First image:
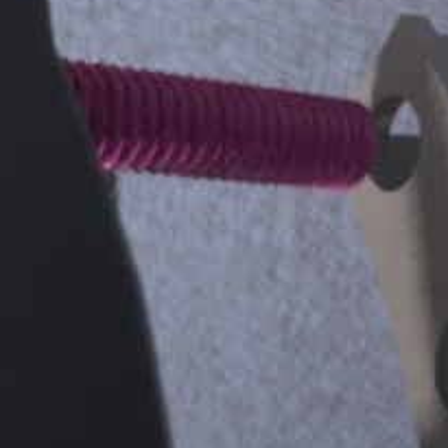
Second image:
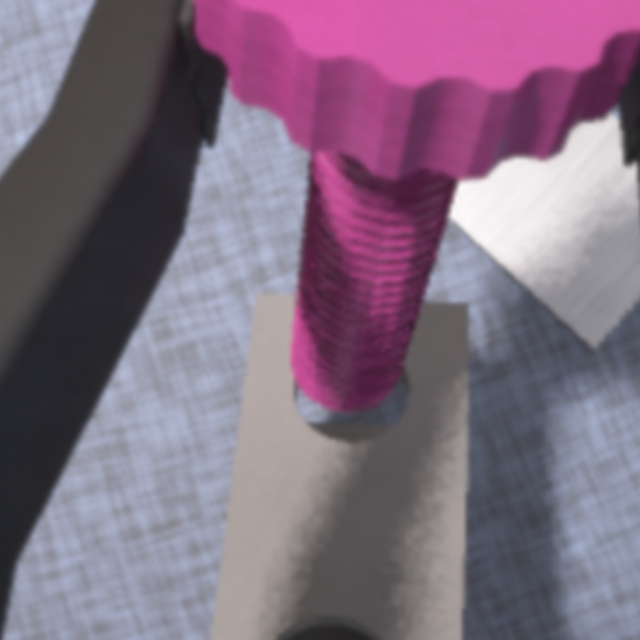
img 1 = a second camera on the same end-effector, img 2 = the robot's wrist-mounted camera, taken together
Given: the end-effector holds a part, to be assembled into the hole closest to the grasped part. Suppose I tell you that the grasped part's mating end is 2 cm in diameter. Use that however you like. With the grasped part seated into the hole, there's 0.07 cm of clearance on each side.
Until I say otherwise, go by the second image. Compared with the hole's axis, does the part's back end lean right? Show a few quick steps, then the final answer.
Tip at (345, 363)
50 mm back along its center line: (375, 215)
If it were straight, that would be at (337, 209)
The difference has a component of 38.3 px right
At about 7.32 px/mm, that's 38.3 / 7.32 = 5.2 mm
Its back end leans asin(5.2 / 50) = 6° that way, so its tip points left
Answer: Yes
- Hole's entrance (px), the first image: (390, 143)
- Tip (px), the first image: (350, 145)
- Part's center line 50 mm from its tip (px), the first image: (150, 122)
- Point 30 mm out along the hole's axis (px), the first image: (281, 141)
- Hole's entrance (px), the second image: (351, 388)
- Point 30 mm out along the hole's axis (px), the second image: (348, 315)
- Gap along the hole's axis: 11.4 mm
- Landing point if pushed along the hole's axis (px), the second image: (346, 388)
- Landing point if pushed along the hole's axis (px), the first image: (388, 146)
